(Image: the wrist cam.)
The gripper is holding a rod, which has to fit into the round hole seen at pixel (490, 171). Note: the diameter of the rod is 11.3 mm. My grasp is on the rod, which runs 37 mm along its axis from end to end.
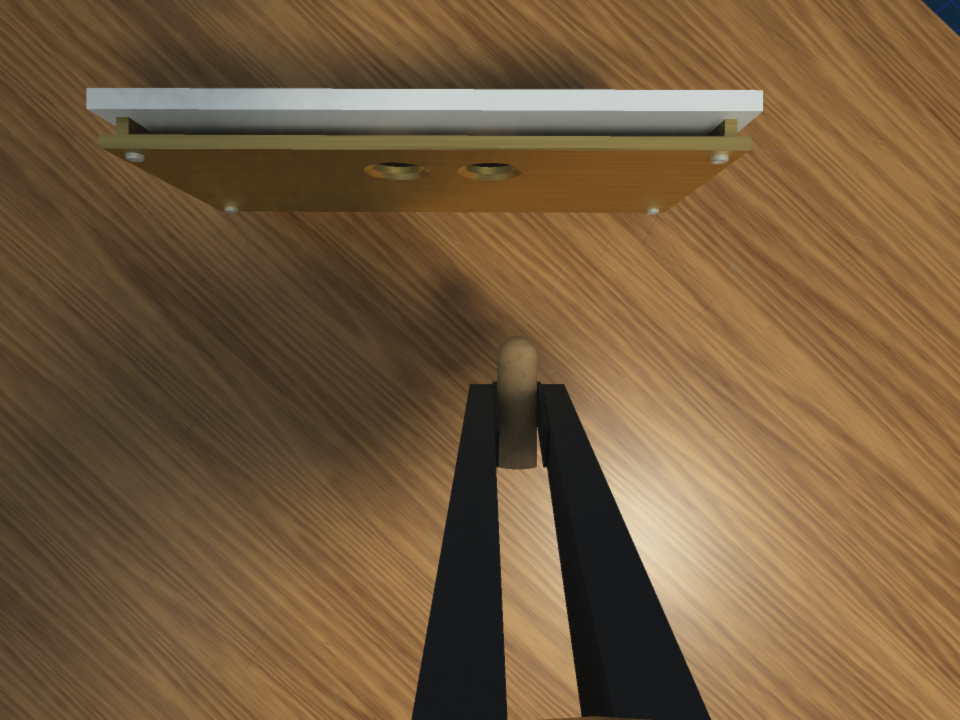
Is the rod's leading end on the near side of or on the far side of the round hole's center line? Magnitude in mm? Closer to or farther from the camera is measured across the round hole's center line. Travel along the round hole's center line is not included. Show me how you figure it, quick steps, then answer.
Tip at (517, 336), round hole at (490, 171)
Gap along the axis ≈ 42.9 mm
Pushed straight in, it lands at (517, 183)
Its miss has a component of 11.3 px to the far side
Scale that way ≈ 0.93 px/mm
Offset = 11.3 / 0.93 = 12.2 mm
So: 12.2 mm to the far side
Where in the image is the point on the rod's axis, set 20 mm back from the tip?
(516, 407)
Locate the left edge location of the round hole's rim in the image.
(462, 172)
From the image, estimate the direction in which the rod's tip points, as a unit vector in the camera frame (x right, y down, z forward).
[0.00, -1.00, -0.02]
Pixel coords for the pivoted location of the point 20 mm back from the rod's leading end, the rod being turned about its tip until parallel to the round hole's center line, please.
(516, 407)
